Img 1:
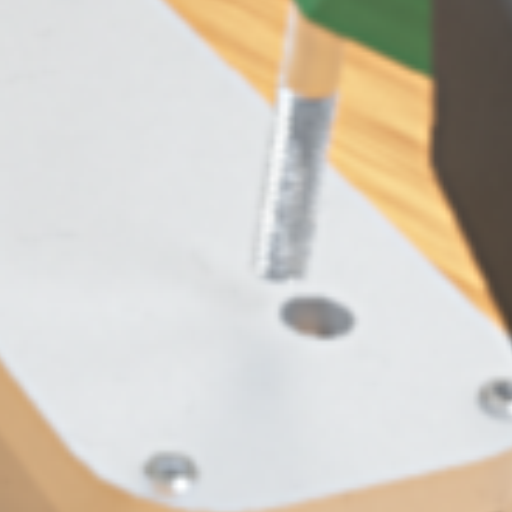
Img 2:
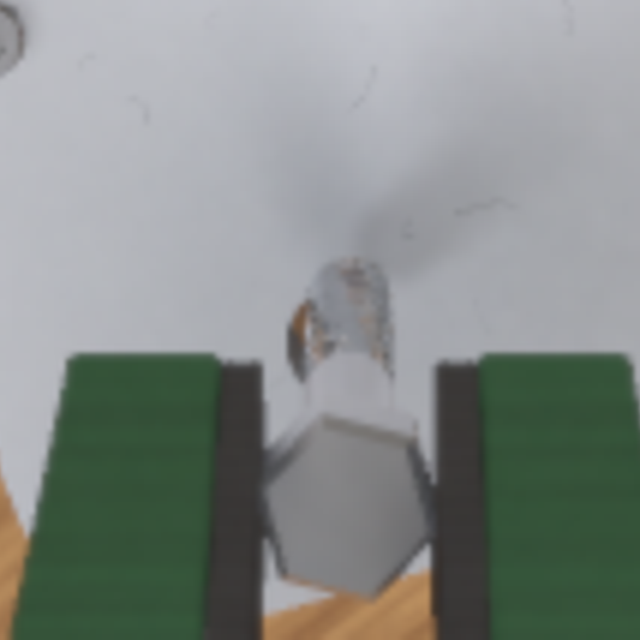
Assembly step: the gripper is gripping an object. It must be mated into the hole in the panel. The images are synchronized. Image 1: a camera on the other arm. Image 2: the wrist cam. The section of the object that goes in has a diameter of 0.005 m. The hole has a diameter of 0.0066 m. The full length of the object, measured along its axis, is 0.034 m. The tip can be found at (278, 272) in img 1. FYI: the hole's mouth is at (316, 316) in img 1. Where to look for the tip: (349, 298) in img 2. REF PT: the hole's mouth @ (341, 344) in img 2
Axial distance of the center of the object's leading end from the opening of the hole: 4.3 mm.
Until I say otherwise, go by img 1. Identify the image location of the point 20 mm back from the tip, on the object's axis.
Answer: (313, 61)

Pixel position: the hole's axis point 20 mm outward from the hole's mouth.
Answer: (351, 113)

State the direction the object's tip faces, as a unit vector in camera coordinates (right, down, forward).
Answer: [-0.06, 0.87, 0.49]

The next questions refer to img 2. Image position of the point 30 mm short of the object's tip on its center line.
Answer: (347, 481)

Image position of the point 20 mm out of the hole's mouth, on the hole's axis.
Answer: (326, 455)

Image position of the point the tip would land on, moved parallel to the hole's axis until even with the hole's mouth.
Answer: (351, 278)

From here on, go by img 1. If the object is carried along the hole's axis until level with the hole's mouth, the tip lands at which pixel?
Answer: (271, 313)

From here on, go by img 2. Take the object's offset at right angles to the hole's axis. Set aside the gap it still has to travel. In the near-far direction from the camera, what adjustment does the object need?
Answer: Move it farther from the camera.

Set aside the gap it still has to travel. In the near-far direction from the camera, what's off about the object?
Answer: It's too near the camera.

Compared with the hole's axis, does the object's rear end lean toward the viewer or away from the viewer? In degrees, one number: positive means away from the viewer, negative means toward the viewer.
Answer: 1
